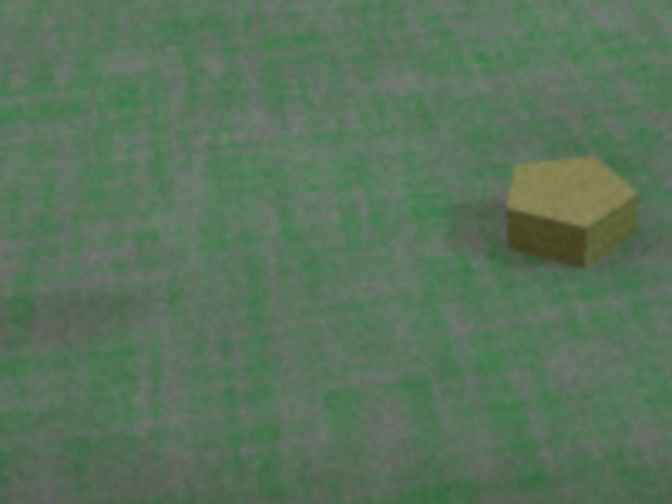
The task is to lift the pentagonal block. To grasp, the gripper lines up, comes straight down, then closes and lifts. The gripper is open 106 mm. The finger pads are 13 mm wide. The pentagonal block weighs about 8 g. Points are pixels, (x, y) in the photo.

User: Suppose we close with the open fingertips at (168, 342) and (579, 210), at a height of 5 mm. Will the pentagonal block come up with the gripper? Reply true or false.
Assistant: false
